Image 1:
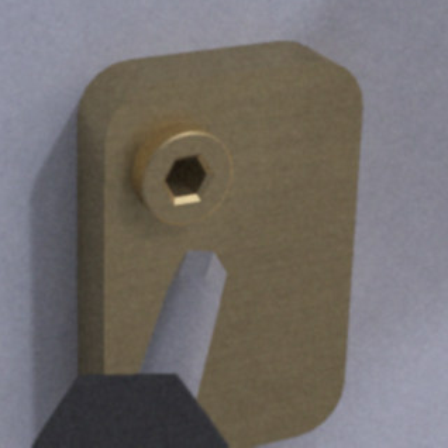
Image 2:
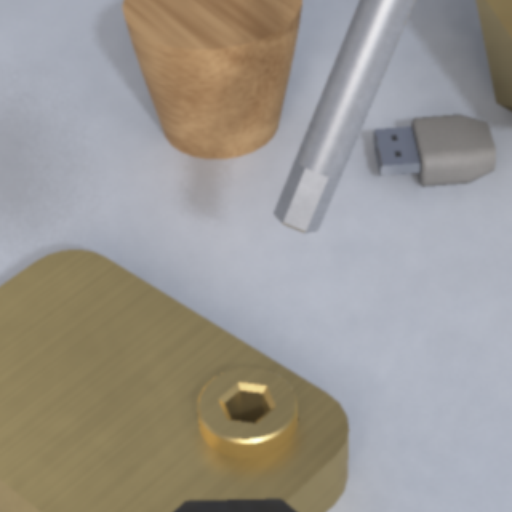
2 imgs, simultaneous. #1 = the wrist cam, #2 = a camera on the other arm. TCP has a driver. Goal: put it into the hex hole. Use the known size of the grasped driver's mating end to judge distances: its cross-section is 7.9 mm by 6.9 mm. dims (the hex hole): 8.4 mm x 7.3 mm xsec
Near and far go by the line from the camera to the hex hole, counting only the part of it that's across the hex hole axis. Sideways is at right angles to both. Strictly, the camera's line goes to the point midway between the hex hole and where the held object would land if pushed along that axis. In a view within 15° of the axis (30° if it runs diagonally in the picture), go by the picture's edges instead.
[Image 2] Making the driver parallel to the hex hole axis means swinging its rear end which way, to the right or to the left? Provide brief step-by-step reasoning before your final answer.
Leading end at x=294, y=224
30 mm back along its center line: x=367, y=48
If it were straight, that would be at x=291, y=67
The difference has a component of 80.4 px to the right
At about 6.7 px/mm, that's 80.4 / 6.7 = 12.0 mm
Its rear end leans asin(12.0 / 30) = 24° that way, so its leading end points to the left
=> Left

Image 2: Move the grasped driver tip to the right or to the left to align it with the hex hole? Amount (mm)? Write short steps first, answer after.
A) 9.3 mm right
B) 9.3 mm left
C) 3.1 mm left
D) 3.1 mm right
Leading end at x=294, y=224, hex hole at x=247, y=402
Gap along the axis ≈ 32.8 mm
Pushed straight in, it lands at x=297, y=361
Its miss has a component of 51.6 px to the right
Scale that way ≈ 5.56 px/mm
Offset = 51.6 / 5.56 = 9.3 mm
=> B

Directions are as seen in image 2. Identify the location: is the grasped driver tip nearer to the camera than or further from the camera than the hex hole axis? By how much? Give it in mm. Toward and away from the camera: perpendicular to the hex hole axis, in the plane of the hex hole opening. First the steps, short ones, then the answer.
Image 2: leading end at x=294, y=224, hex hole at x=247, y=402
Image 1: leading end at x=201, y=270, hex hole at x=188, y=179
Let g be the gap along the axis, d the offset away from image 2's camera, and s the offset to the right in image 2
s ≈ 9.3 mm
In image 2 it looks 28.7 mm out along the axis: 0.66 g + 0.75 d - 0.02 s = 28.7
In image 1 it looks 9.2 mm across the axis (down is positive): 1.0 d - 0.04 s = 9.2
Solving: g = 32.9 mm, d = 9.6 mm
=> Further, 9.6 mm

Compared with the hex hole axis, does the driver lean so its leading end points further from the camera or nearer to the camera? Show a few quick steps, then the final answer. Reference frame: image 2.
If it were straight, the driver would be seen about 50° from end-on
It's seen about 75° from end-on
Its rear end leans 75 - 50 = 25° further from the camera, so its leading end points nearer to the camera
=> Nearer
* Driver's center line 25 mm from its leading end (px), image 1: x=178, y=348
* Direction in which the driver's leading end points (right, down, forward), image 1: [0.22, -0.26, 0.94]
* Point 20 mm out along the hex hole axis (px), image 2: x=242, y=323
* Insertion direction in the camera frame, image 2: [0.08, 0.68, 0.73]
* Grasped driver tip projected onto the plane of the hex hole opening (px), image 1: x=119, y=188

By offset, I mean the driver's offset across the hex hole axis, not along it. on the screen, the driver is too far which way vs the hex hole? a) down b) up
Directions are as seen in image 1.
a
